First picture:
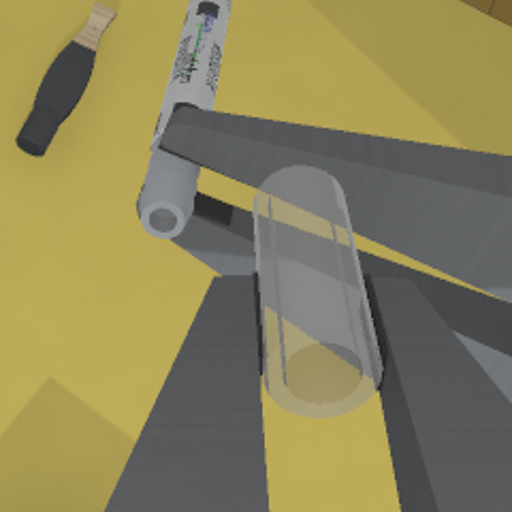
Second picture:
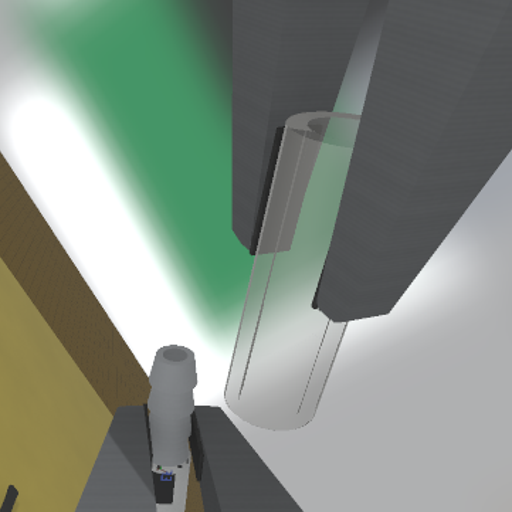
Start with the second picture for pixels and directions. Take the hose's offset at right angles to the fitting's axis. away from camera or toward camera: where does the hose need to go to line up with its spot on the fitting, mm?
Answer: away from camera, 17.1 mm

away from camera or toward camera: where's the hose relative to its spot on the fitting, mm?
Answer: toward camera, 17.1 mm

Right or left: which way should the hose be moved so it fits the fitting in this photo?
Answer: left

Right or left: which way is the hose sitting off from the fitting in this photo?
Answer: right

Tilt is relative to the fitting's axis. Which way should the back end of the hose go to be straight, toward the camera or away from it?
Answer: Away from the camera, by 3°.

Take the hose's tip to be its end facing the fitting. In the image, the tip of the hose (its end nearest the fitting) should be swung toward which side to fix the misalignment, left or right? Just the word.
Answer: right
